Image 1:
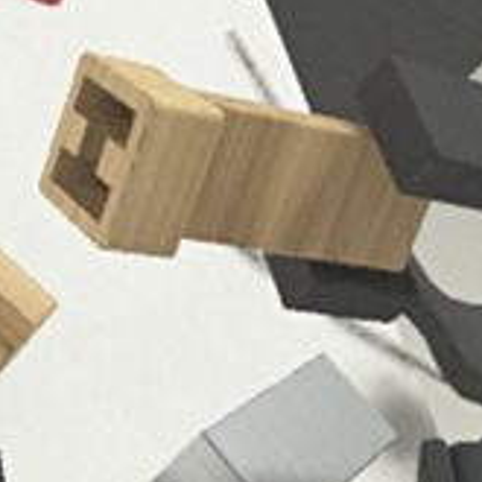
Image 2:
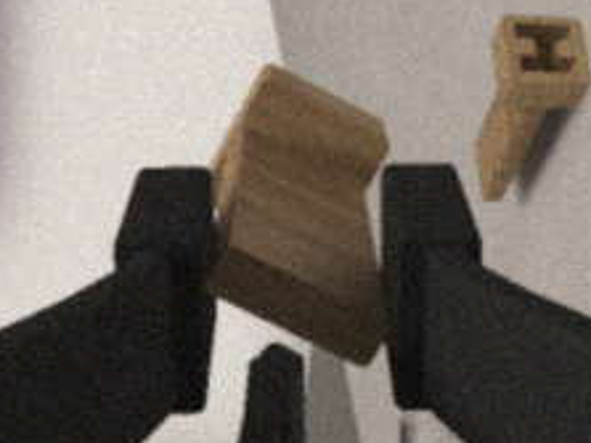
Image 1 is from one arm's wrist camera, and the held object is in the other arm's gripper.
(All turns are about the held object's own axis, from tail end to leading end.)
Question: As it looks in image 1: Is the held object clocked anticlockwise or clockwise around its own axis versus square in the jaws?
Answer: anticlockwise
